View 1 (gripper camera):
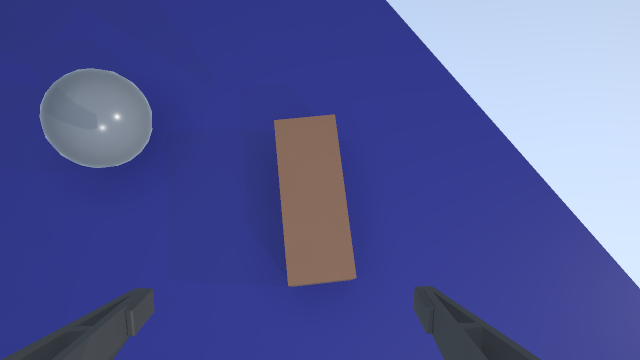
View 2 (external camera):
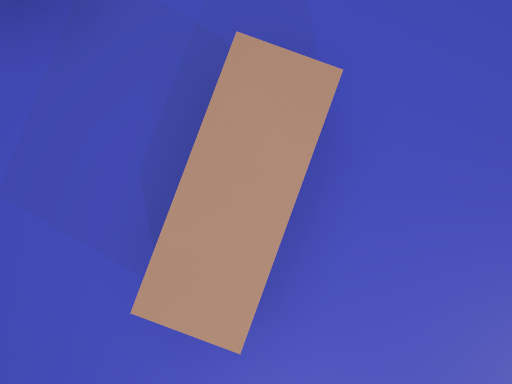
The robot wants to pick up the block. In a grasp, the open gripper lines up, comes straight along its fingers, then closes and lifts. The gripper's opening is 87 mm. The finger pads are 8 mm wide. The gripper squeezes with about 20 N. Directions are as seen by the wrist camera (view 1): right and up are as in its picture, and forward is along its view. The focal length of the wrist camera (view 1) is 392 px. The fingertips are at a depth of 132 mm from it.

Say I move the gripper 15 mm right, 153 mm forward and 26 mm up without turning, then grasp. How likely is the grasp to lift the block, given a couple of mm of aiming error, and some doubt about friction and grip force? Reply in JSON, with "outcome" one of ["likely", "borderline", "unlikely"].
{"outcome": "likely"}

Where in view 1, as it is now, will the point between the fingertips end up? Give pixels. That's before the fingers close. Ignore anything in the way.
(324, 198)

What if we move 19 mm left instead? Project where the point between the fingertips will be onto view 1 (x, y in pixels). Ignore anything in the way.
(226, 298)

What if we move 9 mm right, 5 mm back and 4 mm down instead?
(310, 315)

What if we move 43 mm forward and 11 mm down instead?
(293, 293)
